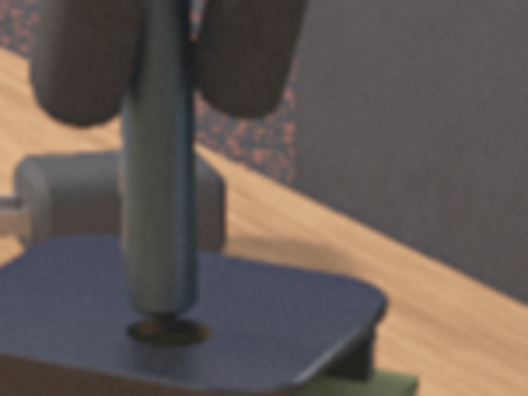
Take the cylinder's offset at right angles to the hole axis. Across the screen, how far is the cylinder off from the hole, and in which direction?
0.9 mm to the left
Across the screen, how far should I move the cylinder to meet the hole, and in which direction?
0.9 mm to the right
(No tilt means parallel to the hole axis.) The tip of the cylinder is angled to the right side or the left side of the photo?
It is angled to the right side.
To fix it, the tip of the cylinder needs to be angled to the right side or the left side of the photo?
It needs to be angled to the left side.
